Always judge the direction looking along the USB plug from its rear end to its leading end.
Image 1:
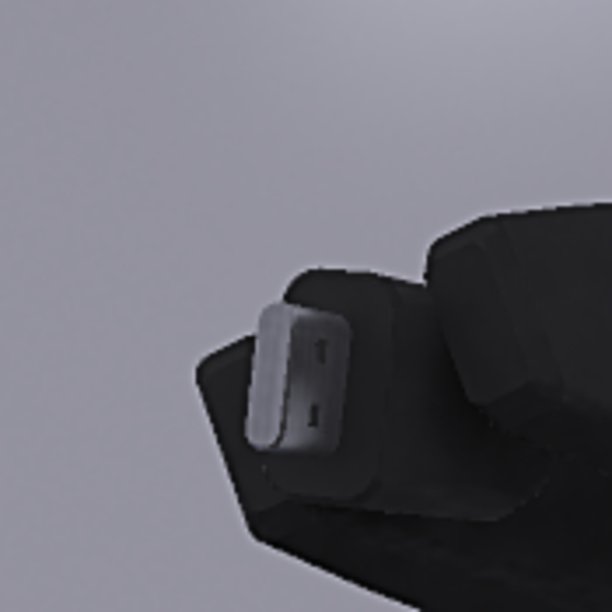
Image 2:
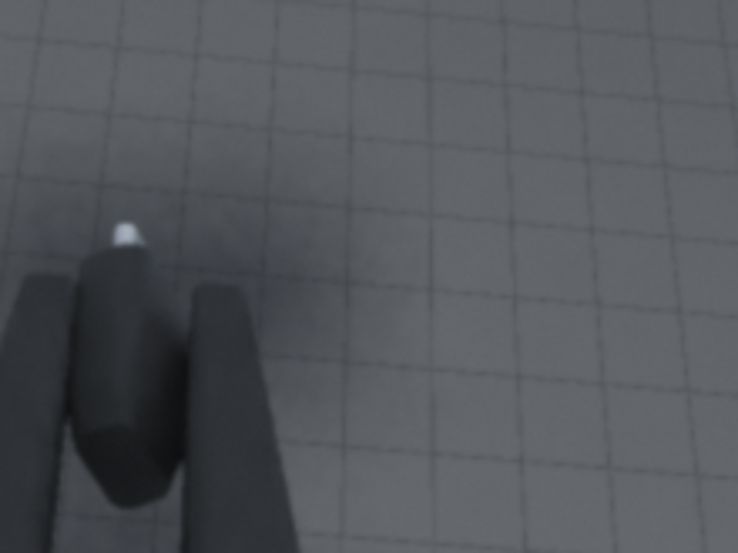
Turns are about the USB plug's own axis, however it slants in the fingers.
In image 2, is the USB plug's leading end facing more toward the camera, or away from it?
Away
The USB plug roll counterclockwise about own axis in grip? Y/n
Yes
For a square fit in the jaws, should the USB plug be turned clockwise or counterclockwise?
Clockwise
